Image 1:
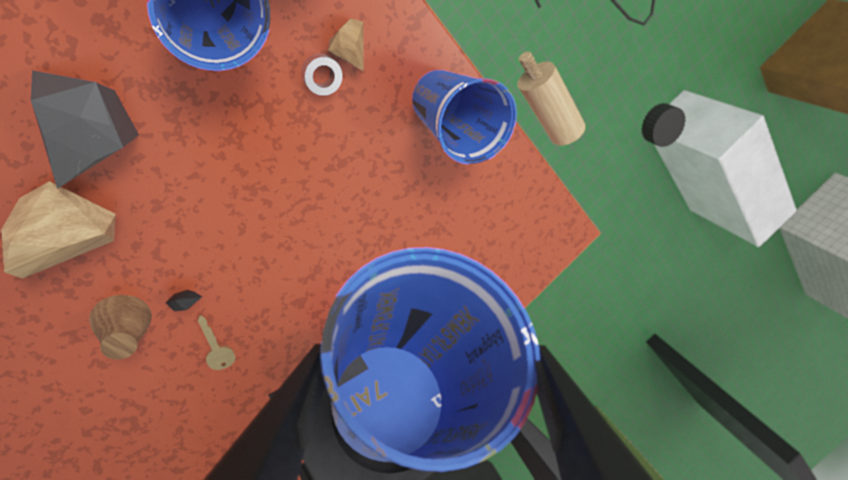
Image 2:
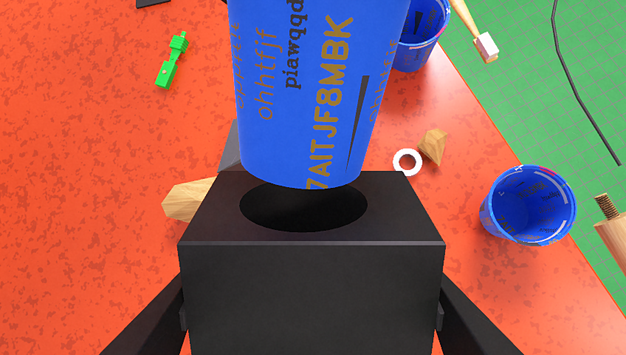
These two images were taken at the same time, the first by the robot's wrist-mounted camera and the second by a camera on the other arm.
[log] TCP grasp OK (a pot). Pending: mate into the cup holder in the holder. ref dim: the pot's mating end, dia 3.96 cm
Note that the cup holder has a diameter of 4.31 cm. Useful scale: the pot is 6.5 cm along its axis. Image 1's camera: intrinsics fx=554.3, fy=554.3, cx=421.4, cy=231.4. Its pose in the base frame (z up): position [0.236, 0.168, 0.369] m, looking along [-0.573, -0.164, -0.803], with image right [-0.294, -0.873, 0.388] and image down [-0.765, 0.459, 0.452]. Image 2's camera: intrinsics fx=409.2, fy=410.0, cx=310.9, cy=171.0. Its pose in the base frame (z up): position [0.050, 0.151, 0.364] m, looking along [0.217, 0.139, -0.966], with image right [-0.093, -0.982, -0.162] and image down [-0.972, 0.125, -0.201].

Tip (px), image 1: [388, 400]
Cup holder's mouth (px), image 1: [390, 410]
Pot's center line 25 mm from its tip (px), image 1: [402, 384]
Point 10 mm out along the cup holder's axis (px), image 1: [391, 405]
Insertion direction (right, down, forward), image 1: [-0.11, 0.47, 0.88]
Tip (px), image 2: [301, 161]
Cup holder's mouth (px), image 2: [303, 201]
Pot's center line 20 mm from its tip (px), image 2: [307, 102]
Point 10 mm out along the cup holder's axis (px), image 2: [303, 173]
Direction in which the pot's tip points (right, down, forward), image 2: [-0.10, 0.90, 0.42]
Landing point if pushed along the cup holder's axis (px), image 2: [301, 199]
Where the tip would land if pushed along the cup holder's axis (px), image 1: [386, 408]

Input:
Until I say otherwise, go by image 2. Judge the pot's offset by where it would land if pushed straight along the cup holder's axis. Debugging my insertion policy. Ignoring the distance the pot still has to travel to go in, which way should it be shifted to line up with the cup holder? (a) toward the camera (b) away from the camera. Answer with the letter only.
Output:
a

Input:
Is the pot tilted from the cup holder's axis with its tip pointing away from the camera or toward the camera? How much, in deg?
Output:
4° away

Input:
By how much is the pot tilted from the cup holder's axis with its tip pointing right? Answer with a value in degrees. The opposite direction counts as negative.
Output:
-6

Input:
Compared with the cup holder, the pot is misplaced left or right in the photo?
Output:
Left

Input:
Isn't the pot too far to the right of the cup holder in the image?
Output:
No
